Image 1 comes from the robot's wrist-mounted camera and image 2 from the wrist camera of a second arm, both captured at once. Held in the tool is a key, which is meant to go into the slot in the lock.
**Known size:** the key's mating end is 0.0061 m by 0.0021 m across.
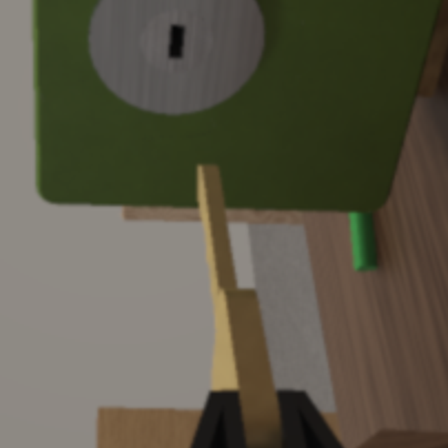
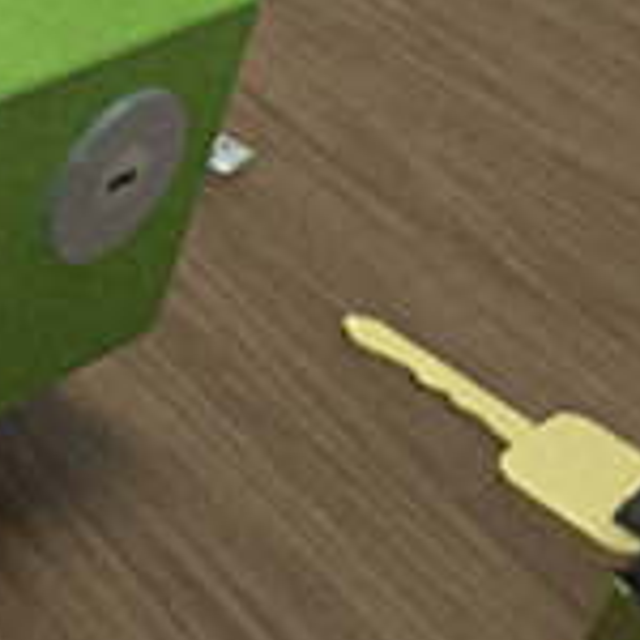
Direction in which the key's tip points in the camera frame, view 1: [0.00, -0.56, 0.83]
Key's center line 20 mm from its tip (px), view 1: [222, 284]
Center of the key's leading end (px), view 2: [345, 323]
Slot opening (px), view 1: [176, 41]
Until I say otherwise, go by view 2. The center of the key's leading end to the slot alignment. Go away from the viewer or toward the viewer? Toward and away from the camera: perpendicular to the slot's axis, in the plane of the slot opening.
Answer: Toward
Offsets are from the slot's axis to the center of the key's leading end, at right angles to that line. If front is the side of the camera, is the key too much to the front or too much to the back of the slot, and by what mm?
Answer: Too much to the back, 3.1 mm.
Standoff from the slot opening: 3.85 cm
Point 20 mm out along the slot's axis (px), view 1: [184, 108]
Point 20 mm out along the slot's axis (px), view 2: [228, 250]
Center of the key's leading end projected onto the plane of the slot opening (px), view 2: [130, 183]
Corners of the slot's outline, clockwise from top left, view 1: [170, 24], [185, 25], [182, 58], [168, 58]
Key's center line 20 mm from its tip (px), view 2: [473, 409]
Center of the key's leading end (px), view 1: [206, 170]
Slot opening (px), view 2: [121, 180]
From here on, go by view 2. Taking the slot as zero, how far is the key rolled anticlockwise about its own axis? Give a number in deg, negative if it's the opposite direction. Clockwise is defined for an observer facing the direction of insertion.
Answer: 2
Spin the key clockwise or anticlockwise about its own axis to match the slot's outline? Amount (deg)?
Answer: 2° clockwise
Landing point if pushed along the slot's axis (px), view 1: [186, 27]
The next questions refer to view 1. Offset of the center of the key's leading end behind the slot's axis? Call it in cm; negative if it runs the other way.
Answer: -0.24
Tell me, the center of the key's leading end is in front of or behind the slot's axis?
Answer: In front
